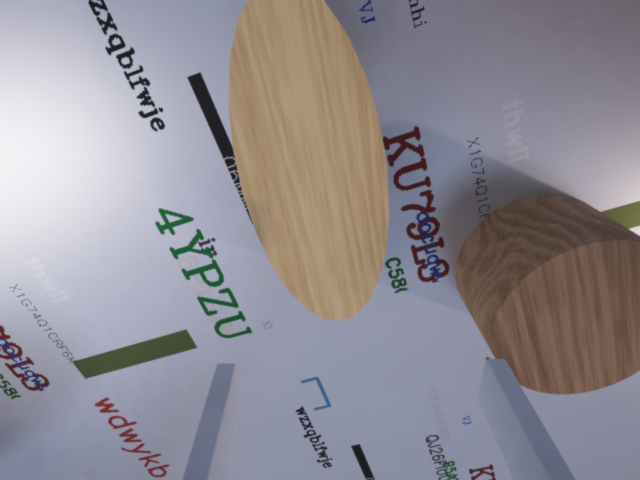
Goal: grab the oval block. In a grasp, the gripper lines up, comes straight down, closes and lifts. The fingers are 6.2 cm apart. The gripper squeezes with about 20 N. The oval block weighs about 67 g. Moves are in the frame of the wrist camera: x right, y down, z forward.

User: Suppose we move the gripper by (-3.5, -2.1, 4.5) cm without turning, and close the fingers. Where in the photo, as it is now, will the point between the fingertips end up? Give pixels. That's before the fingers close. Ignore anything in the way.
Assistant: (253, 282)

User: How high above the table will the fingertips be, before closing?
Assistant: 2.0 cm

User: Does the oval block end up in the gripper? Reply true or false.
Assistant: false

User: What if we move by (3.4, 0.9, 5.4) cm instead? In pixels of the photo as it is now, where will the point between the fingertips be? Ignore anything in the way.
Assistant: (433, 354)

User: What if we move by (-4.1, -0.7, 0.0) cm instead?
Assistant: (201, 354)

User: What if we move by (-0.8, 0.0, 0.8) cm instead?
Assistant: (327, 370)
